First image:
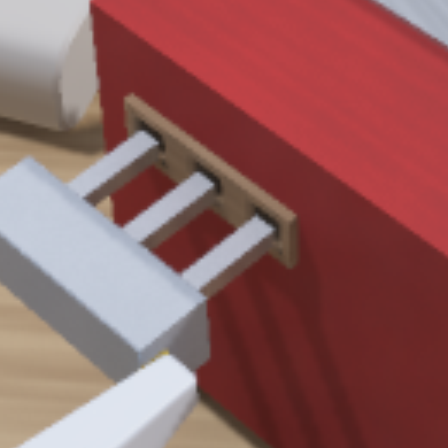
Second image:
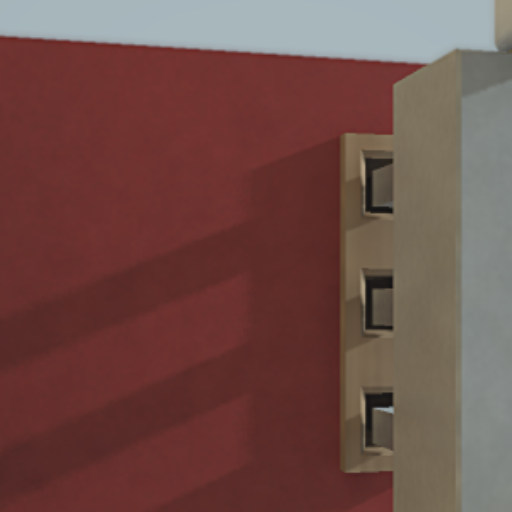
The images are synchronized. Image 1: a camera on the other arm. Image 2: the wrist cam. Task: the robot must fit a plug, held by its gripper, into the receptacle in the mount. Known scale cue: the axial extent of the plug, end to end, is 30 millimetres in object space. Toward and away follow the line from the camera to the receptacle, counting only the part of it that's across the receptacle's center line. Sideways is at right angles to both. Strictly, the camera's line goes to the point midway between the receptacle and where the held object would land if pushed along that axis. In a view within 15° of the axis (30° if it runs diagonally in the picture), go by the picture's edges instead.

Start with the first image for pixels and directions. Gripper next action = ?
It's lined up and straight, so guide it straight in.
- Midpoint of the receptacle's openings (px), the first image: (205, 182)
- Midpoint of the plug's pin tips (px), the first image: (206, 186)
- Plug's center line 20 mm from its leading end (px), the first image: (105, 263)
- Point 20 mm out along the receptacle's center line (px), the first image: (103, 259)
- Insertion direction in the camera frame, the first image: [0.74, -0.47, 0.47]
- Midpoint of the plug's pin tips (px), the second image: (389, 307)
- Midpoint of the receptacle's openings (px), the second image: (393, 303)
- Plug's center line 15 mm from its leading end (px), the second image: (452, 307)
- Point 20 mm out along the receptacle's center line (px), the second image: (482, 302)
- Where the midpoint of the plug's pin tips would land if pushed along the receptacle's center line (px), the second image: (389, 307)
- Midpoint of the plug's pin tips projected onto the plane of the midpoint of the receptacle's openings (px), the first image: (207, 186)
